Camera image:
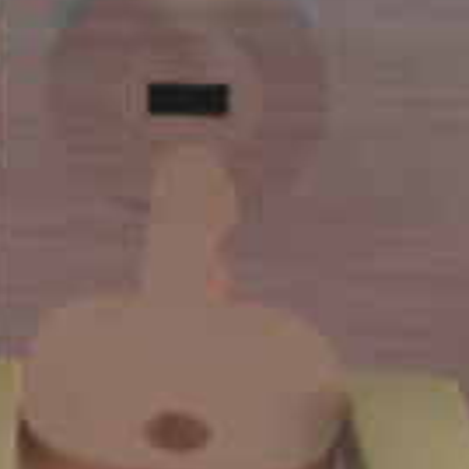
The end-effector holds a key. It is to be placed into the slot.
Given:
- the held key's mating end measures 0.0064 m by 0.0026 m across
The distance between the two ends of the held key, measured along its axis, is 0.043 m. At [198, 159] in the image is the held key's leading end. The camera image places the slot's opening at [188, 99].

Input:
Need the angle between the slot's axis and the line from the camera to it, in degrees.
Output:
27°
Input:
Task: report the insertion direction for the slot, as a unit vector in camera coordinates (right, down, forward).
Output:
[0.05, -0.29, 0.96]
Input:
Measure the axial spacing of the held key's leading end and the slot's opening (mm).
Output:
10.6 mm
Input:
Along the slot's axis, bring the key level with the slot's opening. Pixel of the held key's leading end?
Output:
[195, 98]
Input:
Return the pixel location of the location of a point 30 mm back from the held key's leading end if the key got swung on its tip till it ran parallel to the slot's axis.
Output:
[210, 384]
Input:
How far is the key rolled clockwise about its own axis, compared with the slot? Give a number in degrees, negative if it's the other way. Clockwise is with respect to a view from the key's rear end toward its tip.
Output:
0
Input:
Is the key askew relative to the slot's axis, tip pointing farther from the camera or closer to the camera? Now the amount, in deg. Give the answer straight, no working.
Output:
farther, 2°
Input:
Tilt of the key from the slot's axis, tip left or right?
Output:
right
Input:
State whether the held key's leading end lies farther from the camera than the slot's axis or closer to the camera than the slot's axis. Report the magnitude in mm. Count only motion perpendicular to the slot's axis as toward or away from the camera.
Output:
closer, 0.1 mm
